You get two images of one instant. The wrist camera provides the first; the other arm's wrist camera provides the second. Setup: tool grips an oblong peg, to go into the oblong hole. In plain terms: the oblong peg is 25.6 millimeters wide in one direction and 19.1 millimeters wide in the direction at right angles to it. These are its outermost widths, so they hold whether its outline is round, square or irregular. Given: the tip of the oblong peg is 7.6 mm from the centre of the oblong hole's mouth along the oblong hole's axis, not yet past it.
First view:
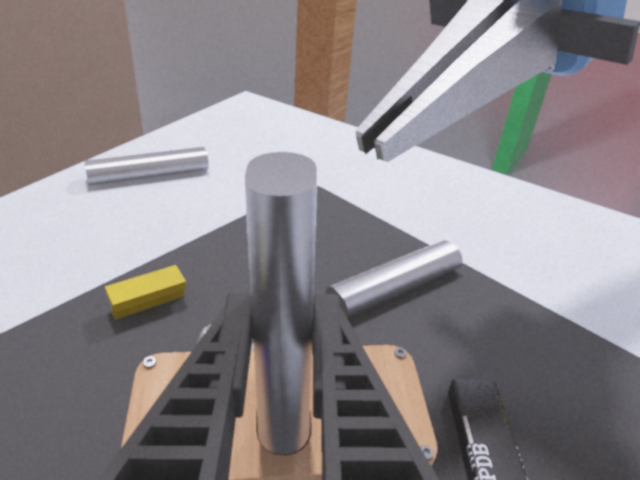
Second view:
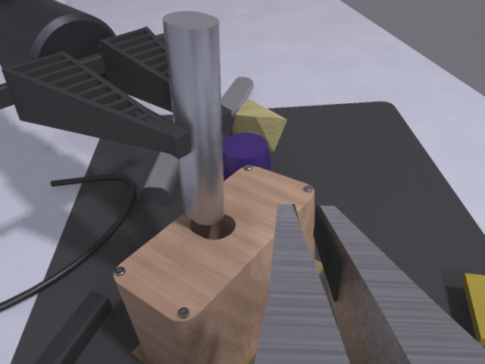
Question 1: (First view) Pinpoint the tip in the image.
(284, 423)
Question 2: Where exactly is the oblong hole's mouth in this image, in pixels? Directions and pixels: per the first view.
(283, 421)
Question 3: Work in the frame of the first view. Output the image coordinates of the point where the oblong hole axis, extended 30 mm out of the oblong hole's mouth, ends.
(286, 377)
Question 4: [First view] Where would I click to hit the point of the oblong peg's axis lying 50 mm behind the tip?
(283, 327)
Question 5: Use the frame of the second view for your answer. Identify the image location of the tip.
(203, 210)
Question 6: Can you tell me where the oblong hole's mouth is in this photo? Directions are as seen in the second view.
(212, 224)
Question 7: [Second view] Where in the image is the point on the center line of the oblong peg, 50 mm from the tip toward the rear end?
(198, 136)
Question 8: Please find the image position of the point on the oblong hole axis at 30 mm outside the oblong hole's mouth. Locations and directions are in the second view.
(204, 182)
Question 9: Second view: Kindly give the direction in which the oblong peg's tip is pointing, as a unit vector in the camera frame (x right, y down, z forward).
[-0.01, 0.78, 0.62]
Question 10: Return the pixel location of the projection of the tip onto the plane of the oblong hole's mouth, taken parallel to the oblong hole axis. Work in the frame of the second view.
(205, 220)
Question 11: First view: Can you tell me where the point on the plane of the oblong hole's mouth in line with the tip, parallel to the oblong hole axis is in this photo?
(283, 434)
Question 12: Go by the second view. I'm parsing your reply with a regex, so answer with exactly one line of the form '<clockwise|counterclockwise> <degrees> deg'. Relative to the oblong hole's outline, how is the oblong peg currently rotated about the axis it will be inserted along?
clockwise 5 deg
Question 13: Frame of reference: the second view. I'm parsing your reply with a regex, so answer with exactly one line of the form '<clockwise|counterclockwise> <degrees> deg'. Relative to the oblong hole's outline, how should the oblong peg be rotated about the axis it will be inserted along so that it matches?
counterclockwise 5 deg
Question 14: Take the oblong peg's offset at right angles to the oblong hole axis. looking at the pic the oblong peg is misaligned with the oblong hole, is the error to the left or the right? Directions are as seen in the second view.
to the left
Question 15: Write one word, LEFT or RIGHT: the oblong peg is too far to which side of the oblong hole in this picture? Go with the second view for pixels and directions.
LEFT
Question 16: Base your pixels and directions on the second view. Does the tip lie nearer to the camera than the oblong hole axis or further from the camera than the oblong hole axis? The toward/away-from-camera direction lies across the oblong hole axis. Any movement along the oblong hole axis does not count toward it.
Further
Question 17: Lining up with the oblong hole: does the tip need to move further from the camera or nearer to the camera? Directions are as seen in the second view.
Nearer
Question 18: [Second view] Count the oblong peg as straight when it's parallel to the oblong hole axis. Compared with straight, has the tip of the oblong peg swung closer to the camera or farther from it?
farther
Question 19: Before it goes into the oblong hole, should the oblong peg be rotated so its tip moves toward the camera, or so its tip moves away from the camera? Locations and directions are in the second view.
It should be rotated so its tip moves toward the camera.
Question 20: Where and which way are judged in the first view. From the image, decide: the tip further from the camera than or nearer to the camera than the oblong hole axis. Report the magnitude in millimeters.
Nearer, 5.6 mm
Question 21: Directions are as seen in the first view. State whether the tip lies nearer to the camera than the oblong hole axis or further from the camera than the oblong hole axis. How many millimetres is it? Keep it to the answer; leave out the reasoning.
Nearer, 5.6 mm
